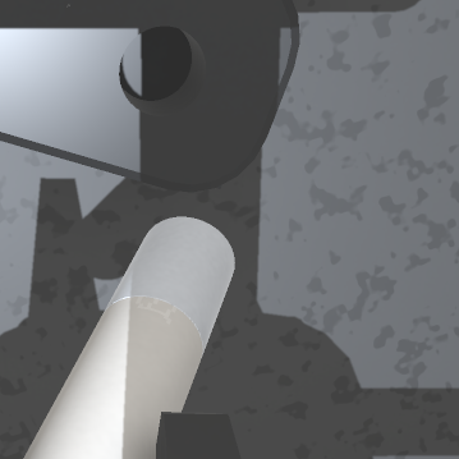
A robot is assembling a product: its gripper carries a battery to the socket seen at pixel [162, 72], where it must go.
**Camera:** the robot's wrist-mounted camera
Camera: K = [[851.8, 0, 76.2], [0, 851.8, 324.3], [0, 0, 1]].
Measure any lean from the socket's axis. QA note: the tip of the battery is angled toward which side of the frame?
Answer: Right
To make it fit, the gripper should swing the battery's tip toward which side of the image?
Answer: Left
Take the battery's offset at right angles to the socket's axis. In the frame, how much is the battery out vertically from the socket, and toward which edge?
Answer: 16.6 mm, toward the bottom edge
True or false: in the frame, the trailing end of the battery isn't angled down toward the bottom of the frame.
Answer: False
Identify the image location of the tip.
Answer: (188,256)
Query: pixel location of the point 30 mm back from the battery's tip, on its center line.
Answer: (102,442)
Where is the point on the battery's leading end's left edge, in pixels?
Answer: (144,248)
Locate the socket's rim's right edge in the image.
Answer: (205,71)
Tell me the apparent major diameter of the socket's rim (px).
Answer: 91 px
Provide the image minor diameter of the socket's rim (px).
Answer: 85 px
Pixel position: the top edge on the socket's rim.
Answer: (164,26)
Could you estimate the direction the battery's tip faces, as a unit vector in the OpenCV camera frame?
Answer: [0.34, -0.58, 0.74]
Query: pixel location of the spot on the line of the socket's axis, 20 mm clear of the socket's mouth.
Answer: (185,98)
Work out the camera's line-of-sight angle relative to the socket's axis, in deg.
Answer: 10.6°
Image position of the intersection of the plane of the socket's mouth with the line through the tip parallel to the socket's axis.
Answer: (162,198)
